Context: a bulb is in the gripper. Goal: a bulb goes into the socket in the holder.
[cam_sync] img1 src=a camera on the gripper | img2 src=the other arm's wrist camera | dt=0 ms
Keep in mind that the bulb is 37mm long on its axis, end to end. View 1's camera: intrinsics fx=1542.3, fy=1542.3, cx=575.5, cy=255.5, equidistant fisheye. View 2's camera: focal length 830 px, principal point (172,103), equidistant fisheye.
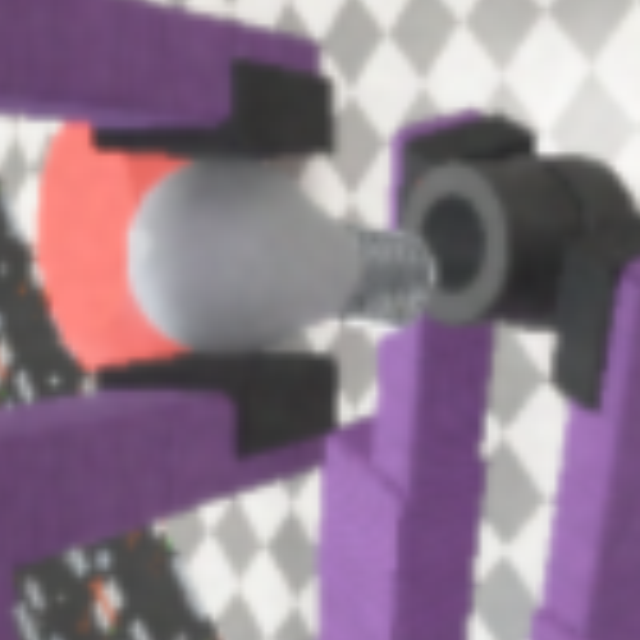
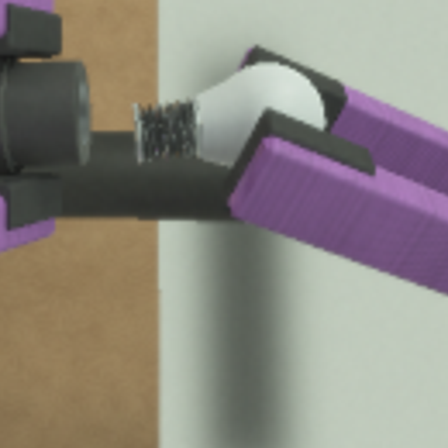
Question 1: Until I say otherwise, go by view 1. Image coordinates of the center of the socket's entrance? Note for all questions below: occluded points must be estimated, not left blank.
(451,243)
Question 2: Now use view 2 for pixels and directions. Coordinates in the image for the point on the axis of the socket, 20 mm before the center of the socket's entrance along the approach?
(186,108)
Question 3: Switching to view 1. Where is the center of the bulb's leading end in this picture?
(403,281)
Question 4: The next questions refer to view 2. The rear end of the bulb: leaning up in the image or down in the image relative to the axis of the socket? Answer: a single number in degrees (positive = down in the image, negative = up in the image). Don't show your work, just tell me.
-3
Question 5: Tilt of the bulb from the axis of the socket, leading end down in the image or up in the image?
down
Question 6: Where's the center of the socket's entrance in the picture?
(83,112)
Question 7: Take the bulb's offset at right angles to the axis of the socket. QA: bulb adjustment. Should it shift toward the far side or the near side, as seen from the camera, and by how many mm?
Far side, 3 mm
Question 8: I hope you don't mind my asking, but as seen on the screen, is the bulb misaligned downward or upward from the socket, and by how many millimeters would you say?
Downward, 4 mm
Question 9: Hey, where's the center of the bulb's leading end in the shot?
(135,133)
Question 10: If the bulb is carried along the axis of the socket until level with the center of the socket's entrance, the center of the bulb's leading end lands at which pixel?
(82,135)
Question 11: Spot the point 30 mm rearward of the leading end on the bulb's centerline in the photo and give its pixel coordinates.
(289,118)
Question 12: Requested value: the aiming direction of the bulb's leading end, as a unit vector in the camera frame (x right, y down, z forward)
[-0.99, 0.09, -0.08]
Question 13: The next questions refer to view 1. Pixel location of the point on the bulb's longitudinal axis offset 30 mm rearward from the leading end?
(194,251)
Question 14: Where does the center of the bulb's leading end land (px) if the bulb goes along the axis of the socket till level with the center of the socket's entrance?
(465,279)
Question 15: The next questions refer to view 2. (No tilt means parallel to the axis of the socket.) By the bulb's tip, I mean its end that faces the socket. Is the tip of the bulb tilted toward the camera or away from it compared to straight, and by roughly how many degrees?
Toward the camera, 7°
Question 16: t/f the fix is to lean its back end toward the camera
true
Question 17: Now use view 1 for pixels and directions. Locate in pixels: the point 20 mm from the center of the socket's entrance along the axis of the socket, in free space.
(325,245)
